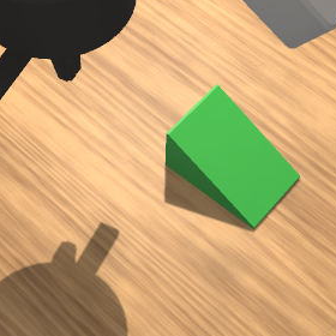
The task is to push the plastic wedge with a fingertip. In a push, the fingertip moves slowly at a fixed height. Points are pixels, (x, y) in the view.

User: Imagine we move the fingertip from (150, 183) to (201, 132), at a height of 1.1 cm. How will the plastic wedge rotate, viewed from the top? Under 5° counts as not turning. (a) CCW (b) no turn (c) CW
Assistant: c
